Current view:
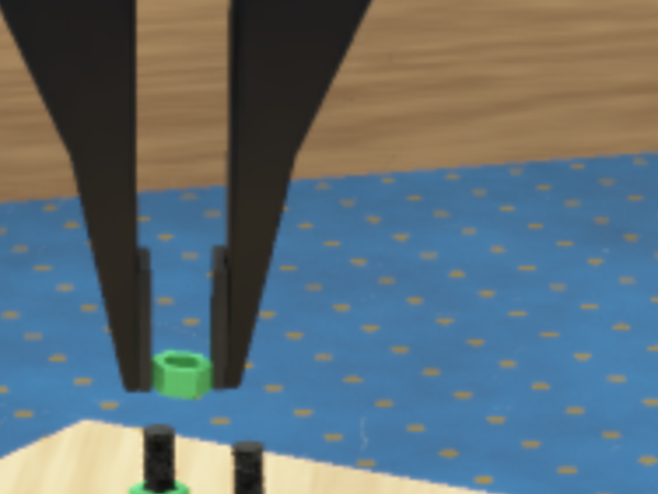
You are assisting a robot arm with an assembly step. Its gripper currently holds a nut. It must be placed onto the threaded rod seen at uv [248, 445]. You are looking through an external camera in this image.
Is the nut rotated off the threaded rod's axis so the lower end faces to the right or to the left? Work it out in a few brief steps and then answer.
Lower end at (179, 388)
10 mm back along its center line: (185, 335)
If it were straight, that would be at (178, 333)
The difference has a component of 6.3 px to the right
At about 5.8 px/mm, that's 6.3 / 5.8 = 1.1 mm
Its back end leans asin(1.1 / 10) = 6° that way, so its lower end points to the left
=> left
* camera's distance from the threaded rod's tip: 65.7 cm
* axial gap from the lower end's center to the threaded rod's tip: 10.2 mm
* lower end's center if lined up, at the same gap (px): (247, 390)
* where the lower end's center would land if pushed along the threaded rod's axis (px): (180, 444)
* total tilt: 7°
